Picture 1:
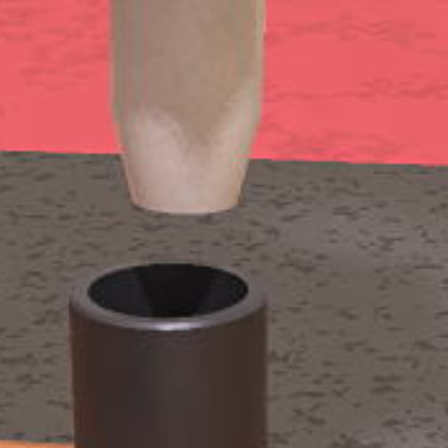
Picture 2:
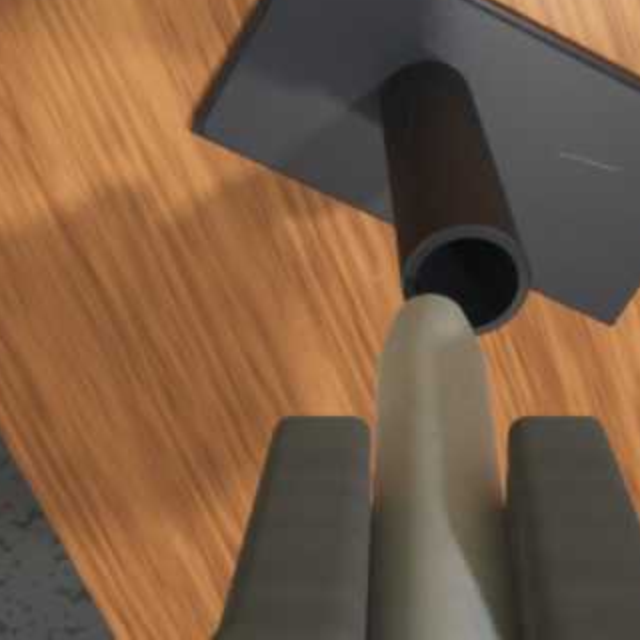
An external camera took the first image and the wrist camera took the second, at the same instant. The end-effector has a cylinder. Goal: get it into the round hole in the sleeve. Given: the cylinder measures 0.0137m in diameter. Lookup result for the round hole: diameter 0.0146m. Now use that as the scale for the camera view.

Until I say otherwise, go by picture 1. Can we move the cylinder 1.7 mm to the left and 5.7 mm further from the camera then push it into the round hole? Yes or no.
No. That move goes the wrong way. Swing the cylinder's tail end 4° nearer to the camera, pivoting on its leading end. Move the cylinder 1.7 mm to the left and 5.7 mm nearer to the camera. Then slide it straight in.
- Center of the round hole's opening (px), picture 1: (168, 290)
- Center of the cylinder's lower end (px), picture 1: (184, 200)
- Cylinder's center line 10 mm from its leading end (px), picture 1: (186, 90)
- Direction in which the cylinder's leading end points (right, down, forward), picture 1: [-0.02, 0.91, 0.41]
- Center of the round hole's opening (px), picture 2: (466, 284)
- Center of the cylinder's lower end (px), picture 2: (429, 325)
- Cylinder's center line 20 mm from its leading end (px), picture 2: (434, 444)
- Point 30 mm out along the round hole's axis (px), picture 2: (505, 455)
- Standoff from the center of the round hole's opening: 6.5 mm
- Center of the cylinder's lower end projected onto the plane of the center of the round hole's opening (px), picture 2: (424, 294)
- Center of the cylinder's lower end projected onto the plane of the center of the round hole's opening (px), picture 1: (186, 268)
